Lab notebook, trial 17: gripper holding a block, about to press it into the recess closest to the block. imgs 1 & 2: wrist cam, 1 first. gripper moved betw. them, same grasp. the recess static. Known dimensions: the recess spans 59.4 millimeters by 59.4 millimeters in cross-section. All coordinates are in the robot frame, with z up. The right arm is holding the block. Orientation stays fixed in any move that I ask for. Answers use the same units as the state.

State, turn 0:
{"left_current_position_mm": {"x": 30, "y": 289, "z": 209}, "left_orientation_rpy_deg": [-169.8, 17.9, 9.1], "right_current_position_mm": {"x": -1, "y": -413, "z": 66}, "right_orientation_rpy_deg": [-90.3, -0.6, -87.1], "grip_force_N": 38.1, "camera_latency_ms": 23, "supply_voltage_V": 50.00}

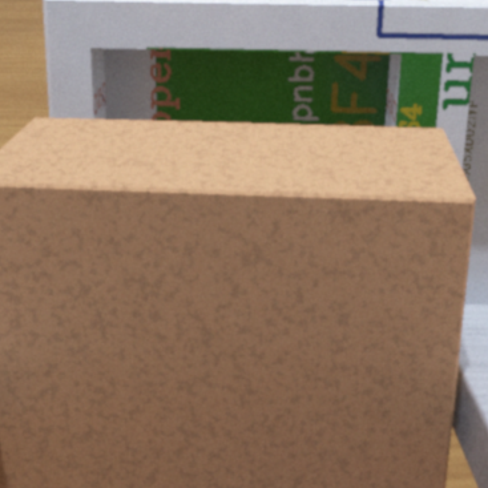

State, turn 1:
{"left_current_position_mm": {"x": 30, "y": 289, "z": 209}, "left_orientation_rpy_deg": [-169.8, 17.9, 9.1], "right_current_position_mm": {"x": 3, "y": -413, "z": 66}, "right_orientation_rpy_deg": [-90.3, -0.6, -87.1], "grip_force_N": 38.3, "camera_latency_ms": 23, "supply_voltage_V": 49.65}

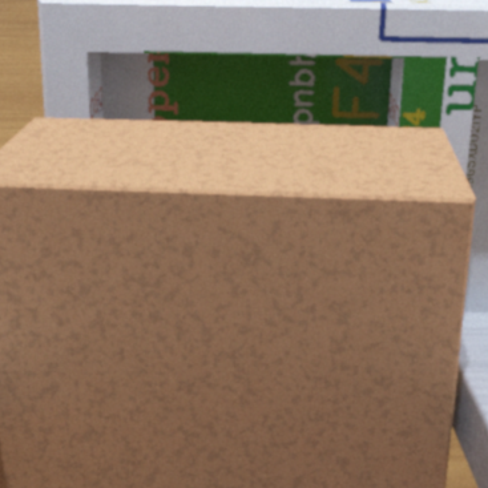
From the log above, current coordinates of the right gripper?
{"x": 3, "y": -413, "z": 66}

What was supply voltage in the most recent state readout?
49.65 V

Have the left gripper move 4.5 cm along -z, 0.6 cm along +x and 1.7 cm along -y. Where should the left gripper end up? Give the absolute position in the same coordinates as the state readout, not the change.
{"x": 36, "y": 272, "z": 164}
